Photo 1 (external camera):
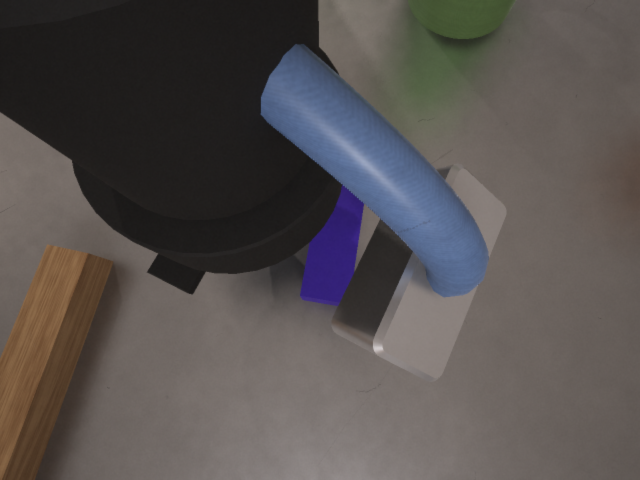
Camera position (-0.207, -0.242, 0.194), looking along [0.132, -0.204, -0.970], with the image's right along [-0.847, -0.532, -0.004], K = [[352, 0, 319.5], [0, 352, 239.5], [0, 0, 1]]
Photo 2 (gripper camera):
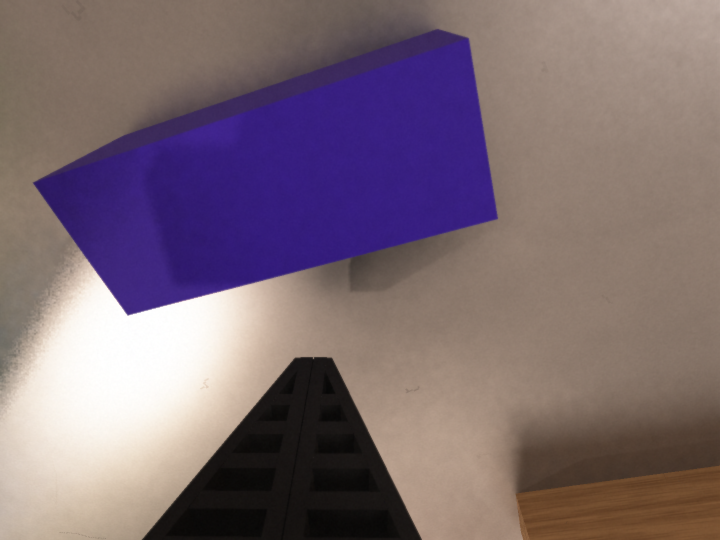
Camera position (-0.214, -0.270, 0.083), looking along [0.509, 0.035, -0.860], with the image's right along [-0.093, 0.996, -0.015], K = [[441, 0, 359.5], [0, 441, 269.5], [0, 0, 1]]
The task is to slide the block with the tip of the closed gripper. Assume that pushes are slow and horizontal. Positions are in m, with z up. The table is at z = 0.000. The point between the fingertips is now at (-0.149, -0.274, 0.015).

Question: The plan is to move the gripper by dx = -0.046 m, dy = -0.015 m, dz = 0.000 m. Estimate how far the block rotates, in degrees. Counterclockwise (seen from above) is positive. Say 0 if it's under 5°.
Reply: -24

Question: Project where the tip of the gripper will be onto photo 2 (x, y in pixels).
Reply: (227, 140)

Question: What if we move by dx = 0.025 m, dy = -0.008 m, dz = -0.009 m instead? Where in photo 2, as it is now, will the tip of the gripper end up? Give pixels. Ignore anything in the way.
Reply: (281, 415)

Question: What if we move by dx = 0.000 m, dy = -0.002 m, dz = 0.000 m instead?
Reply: (304, 369)

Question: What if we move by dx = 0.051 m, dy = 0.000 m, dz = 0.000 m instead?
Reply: (306, 511)
